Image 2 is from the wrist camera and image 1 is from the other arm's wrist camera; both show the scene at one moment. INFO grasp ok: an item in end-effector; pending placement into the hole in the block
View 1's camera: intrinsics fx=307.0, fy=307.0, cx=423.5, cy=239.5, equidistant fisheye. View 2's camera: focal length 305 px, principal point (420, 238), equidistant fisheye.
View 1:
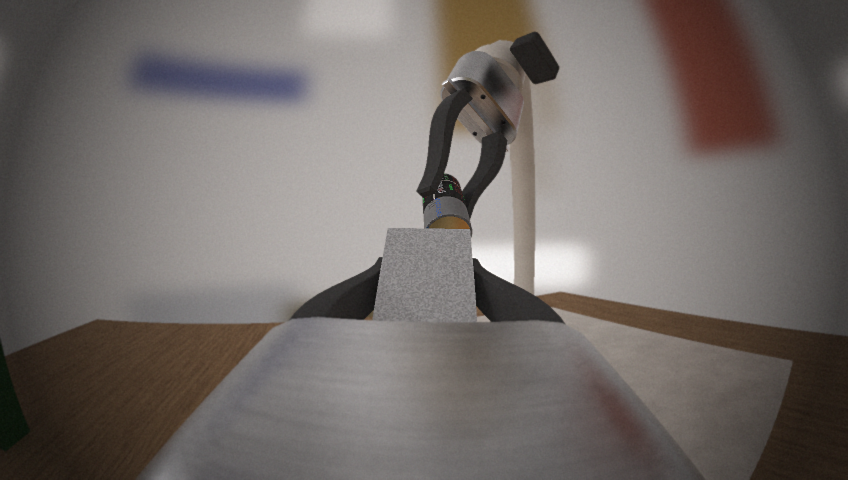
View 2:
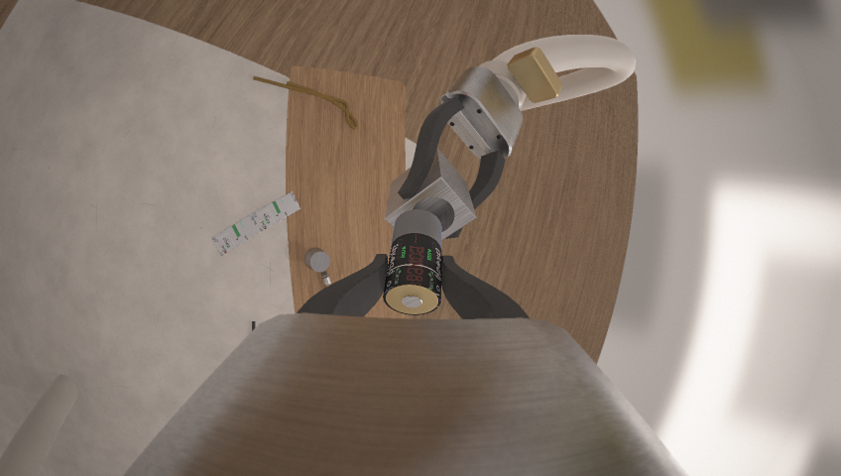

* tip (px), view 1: (448, 234)
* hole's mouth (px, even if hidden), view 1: (430, 256)
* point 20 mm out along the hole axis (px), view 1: (431, 233)
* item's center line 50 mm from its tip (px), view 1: (442, 196)
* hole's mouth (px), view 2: (432, 216)
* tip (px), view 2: (418, 227)
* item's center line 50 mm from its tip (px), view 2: (413, 285)
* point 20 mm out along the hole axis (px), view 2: (433, 230)
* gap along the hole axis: 24.6 mm
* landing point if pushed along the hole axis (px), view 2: (418, 209)
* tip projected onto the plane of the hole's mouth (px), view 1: (449, 262)

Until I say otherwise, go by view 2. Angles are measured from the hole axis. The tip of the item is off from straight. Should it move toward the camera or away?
away

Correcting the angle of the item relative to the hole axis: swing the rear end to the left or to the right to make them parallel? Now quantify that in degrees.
right, 3°

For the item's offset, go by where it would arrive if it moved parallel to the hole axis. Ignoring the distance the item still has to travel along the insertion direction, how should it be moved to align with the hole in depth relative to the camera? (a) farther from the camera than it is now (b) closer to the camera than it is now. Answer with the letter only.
a

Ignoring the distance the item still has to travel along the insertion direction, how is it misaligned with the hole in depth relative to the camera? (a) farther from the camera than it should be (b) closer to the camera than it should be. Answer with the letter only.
b

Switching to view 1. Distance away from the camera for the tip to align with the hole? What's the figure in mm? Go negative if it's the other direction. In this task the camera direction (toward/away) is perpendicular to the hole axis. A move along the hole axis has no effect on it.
-5.1

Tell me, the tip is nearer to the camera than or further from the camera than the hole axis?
further
